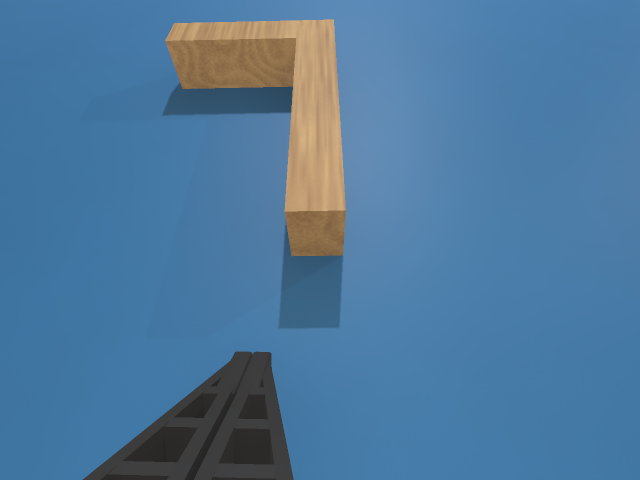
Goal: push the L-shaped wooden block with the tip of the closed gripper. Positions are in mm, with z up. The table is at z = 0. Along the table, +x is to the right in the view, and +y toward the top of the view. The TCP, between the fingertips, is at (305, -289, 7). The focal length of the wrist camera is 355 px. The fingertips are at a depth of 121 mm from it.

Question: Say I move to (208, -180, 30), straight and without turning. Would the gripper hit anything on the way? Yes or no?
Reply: No

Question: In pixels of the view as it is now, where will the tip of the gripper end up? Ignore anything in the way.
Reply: (64, 114)

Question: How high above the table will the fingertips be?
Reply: 30 mm
